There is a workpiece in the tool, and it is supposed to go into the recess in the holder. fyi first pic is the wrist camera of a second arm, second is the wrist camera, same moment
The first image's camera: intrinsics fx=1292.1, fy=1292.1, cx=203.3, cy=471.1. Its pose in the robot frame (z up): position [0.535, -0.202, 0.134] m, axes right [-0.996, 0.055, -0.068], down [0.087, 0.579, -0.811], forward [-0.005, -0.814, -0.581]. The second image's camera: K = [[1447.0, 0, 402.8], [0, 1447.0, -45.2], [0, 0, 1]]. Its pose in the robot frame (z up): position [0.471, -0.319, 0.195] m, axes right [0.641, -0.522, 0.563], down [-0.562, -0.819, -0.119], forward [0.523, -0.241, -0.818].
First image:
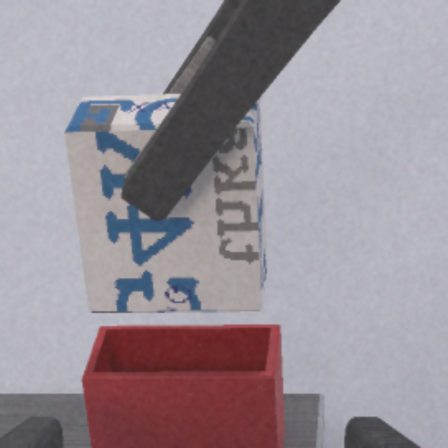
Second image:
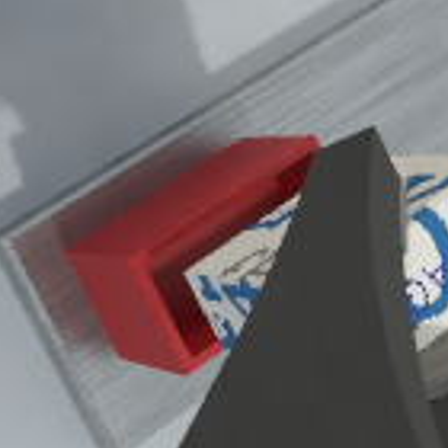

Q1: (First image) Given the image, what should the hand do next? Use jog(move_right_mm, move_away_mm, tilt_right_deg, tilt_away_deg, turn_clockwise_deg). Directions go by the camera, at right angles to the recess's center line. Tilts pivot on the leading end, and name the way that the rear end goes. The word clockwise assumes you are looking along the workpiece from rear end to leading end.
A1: jog(-0.3, -0.2, 0, 0, 0)
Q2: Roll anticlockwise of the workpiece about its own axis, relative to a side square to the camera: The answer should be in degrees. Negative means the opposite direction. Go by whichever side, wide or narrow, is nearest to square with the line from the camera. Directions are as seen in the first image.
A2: -9
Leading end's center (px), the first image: (180, 294)
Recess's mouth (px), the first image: (183, 349)
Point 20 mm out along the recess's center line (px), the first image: (173, 237)
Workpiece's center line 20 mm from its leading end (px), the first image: (169, 175)
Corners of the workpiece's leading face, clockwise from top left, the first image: (107, 278), (263, 276), (258, 311), (94, 313)
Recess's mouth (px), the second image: (254, 251)
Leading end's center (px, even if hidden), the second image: (292, 258)
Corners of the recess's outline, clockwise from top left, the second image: (143, 263), (312, 150), (356, 240), (192, 359)
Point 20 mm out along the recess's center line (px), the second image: (336, 259)
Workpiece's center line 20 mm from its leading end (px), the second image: (382, 267)
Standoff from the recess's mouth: 10 mm
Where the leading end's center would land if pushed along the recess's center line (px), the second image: (253, 253)
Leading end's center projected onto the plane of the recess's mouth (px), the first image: (185, 348)
